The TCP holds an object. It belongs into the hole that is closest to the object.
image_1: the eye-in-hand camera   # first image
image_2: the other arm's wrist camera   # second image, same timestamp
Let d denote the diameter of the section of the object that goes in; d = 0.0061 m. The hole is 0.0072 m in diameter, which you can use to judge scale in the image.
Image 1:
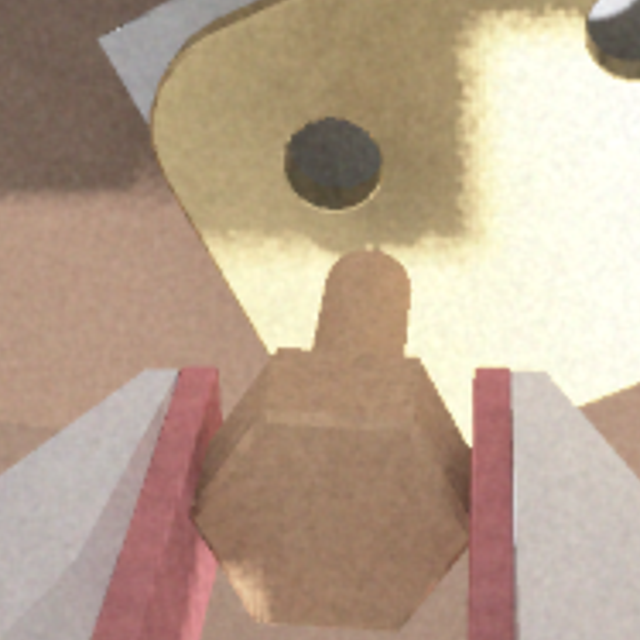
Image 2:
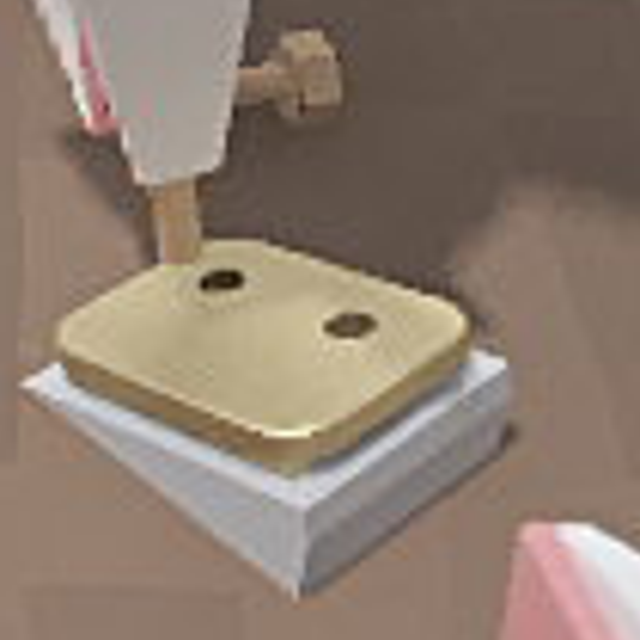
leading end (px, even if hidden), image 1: (368, 285)
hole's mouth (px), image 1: (332, 166)
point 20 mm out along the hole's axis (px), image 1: (301, 293)
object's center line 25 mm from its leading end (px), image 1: (338, 485)
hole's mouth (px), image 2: (221, 280)
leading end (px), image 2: (181, 257)
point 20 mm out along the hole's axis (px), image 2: (205, 150)
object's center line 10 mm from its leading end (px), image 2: (172, 192)
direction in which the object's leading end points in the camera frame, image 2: [0.17, 0.88, 0.45]
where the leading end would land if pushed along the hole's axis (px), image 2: (187, 300)
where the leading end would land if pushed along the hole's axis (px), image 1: (375, 244)
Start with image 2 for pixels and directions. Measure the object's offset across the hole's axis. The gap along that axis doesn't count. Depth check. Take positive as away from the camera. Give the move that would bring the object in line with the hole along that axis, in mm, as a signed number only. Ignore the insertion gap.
+4.7
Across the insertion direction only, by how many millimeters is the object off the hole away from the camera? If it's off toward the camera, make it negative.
-4.7 mm
